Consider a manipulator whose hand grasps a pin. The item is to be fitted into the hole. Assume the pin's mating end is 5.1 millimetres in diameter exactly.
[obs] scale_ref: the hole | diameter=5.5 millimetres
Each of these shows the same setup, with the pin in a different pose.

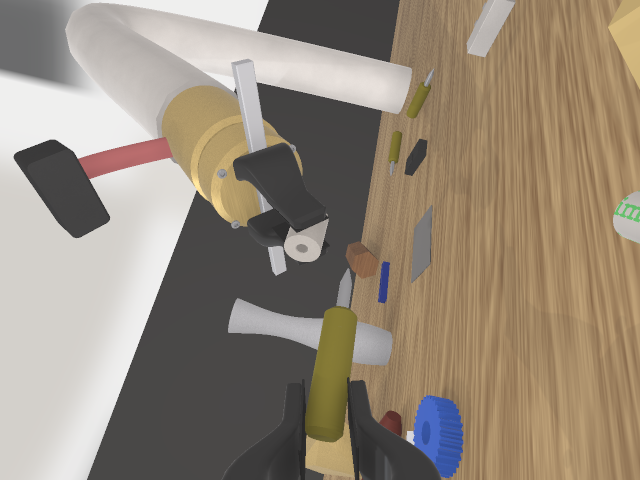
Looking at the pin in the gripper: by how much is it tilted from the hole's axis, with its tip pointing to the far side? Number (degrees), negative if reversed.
-8
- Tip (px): (348, 268)

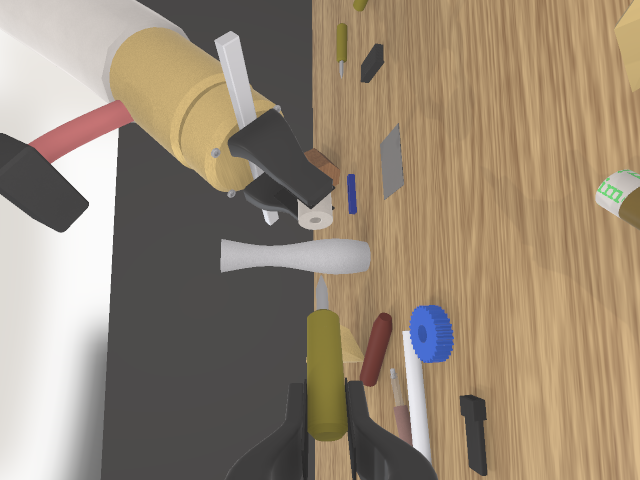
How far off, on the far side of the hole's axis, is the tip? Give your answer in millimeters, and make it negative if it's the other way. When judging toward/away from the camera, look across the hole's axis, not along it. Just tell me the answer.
0
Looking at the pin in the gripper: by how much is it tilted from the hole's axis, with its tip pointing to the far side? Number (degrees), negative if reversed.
17
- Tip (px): (321, 275)

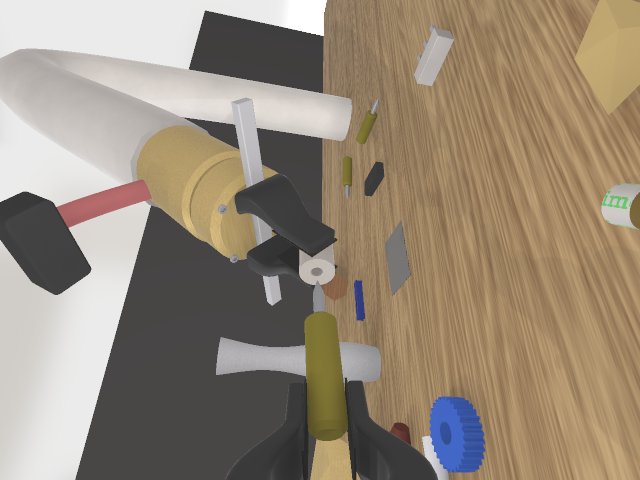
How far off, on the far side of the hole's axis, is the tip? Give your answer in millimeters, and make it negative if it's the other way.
0
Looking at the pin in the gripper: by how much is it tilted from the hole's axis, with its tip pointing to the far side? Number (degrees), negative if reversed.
-2
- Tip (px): (317, 281)

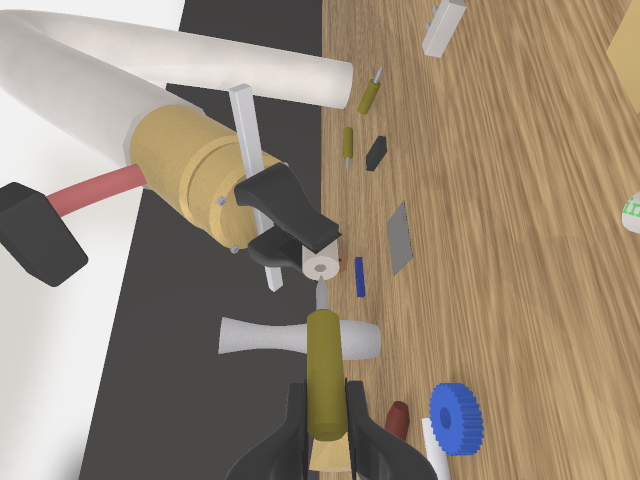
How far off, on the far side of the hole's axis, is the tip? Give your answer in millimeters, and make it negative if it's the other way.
0
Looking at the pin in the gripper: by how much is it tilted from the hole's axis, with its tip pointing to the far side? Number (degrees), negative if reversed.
0
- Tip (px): (321, 275)

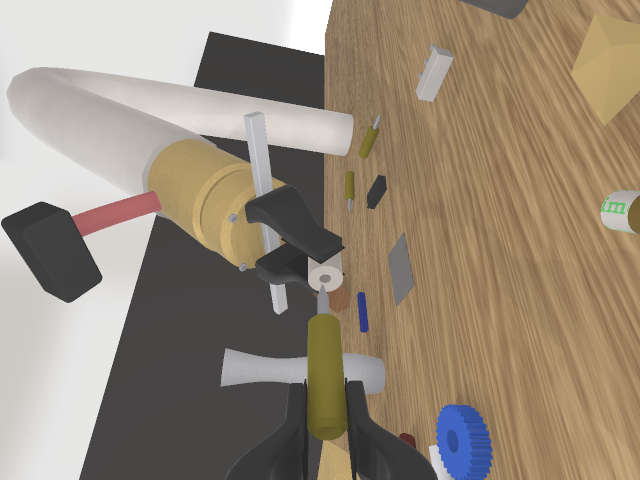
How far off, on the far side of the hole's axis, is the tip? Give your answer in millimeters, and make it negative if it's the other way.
-2
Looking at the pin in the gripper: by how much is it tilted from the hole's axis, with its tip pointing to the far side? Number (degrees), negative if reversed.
-1
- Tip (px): (322, 285)

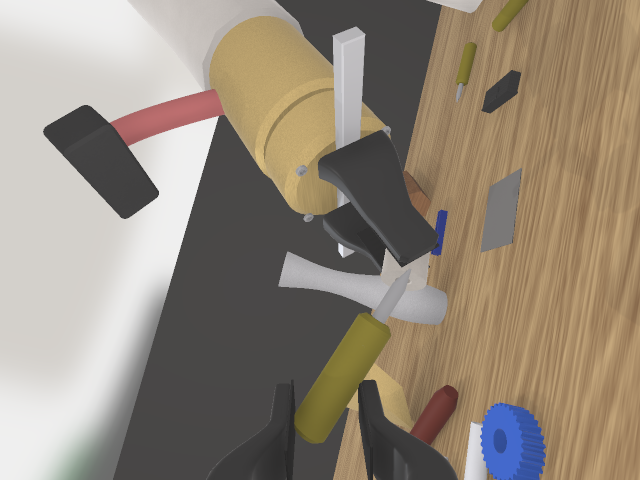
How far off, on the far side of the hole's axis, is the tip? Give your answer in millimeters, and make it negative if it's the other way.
-12
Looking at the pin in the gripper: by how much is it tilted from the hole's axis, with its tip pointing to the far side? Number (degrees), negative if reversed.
-20
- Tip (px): (410, 268)

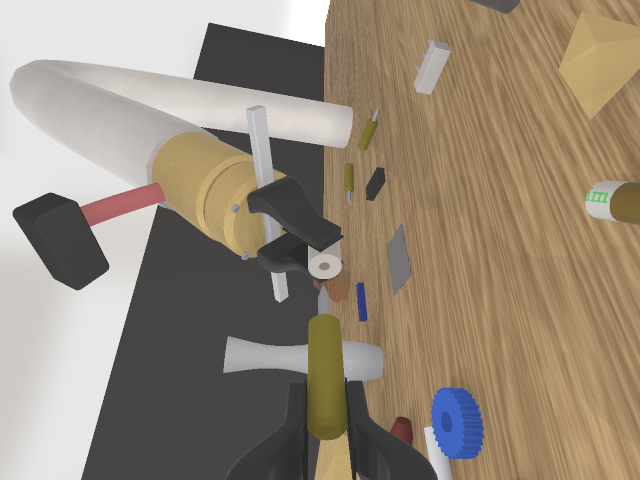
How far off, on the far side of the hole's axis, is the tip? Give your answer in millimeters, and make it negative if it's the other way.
-2
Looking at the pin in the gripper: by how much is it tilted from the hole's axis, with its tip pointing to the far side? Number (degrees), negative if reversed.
1
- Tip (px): (323, 285)

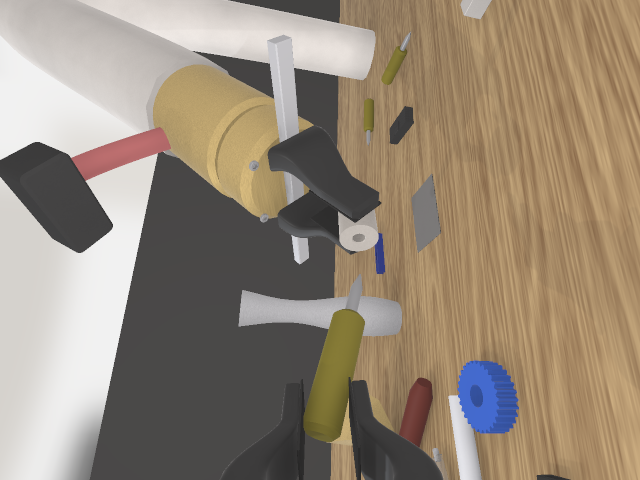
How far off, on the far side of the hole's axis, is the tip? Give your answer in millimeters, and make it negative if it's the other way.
12
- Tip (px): (360, 274)
